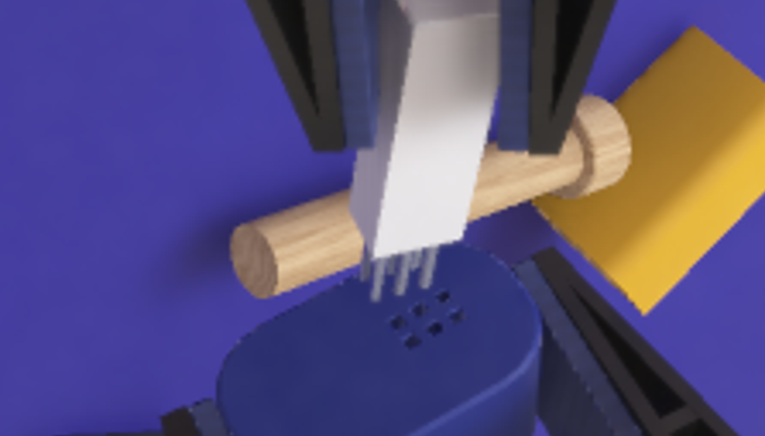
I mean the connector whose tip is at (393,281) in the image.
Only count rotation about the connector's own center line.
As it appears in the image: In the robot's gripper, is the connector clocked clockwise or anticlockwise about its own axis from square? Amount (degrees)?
25.3° anticlockwise
